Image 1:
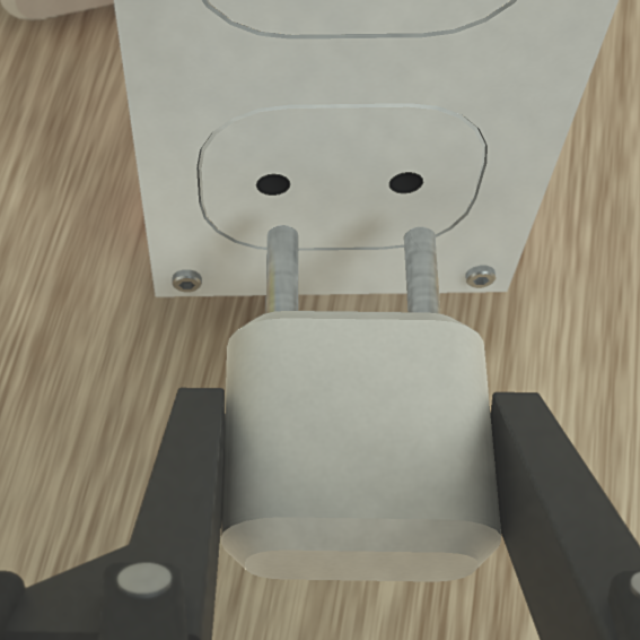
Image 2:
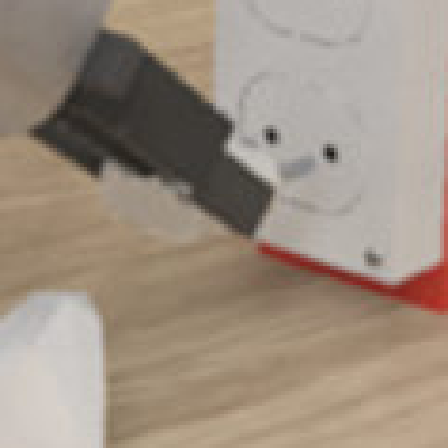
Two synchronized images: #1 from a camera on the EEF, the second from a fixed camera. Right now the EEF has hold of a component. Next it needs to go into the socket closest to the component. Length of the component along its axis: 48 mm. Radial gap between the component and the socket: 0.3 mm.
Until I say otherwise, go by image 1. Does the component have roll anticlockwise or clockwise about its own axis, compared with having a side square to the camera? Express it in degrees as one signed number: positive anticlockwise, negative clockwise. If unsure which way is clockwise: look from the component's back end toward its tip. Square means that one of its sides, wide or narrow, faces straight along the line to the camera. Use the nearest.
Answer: -5.4

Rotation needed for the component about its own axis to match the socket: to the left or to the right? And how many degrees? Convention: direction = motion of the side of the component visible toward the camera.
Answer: 0.3 degrees right

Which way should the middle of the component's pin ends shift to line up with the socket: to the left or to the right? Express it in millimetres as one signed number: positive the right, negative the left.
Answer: -1

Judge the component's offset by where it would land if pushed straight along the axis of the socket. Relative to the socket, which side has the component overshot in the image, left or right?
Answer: Right

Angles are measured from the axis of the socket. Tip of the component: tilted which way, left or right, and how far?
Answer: 2.0° to the right

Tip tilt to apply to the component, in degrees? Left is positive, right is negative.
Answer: +2.0°
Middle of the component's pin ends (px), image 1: (350, 233)
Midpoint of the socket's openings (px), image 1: (339, 183)
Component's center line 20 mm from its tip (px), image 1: (354, 358)
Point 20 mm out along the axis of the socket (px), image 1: (347, 302)
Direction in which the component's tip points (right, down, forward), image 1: [0.02, -0.89, 0.46]
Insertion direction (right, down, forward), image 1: [-0.02, -0.89, 0.45]
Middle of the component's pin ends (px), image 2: (281, 154)
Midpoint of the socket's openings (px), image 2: (300, 144)
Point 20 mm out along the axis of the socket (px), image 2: (248, 164)
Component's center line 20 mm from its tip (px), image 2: (226, 174)
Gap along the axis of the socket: 9 mm
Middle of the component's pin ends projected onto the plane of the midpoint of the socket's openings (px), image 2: (304, 145)
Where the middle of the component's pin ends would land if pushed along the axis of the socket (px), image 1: (347, 183)

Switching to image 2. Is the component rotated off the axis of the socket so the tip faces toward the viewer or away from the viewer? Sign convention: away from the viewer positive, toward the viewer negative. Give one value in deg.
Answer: -1.7
